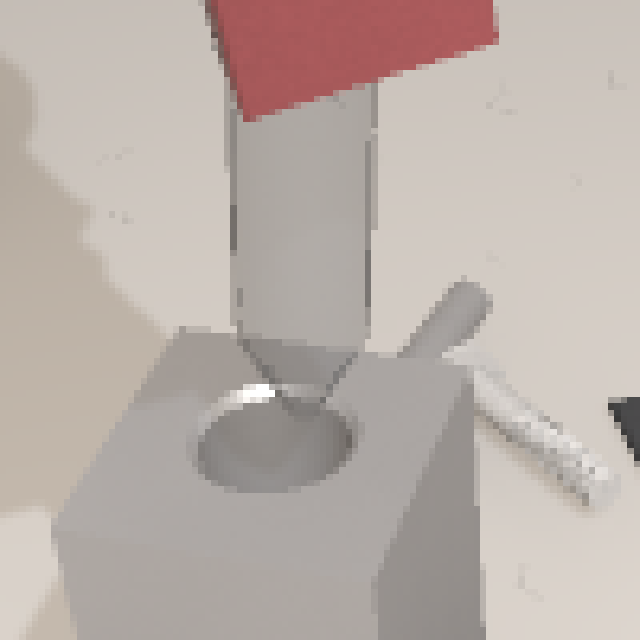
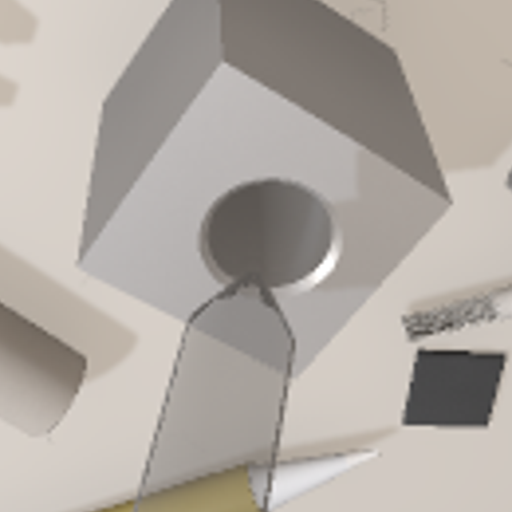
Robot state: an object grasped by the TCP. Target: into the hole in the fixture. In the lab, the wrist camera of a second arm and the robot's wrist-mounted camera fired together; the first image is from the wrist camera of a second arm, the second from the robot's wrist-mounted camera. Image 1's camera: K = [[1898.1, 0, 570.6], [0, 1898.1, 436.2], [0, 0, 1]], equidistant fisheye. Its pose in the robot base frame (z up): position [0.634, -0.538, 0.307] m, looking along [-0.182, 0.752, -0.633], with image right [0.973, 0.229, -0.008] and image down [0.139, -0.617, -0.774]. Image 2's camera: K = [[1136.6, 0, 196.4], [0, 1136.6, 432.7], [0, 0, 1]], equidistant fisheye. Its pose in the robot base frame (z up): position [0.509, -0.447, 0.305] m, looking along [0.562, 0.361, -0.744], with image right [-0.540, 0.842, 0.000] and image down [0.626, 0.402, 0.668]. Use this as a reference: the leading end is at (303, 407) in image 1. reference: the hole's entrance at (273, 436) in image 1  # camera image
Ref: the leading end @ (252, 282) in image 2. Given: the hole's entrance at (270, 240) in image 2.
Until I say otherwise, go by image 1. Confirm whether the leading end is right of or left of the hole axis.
right
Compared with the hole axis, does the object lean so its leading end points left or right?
left
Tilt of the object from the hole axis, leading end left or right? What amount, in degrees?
left, 4°
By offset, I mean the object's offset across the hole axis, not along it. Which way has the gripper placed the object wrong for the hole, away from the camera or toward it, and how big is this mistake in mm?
Toward the camera, 1.9 mm.
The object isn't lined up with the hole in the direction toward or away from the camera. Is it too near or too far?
Too near
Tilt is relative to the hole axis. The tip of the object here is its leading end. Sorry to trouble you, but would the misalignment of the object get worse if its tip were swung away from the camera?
Yes
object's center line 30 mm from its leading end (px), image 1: (301, 181)
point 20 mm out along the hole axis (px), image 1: (252, 277)
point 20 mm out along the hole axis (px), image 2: (279, 335)
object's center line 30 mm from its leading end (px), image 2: (214, 451)
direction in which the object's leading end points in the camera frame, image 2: [0.17, -0.69, 0.70]
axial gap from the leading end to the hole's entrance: 4.7 mm
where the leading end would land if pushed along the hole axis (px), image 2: (251, 261)
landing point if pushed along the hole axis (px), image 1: (308, 443)
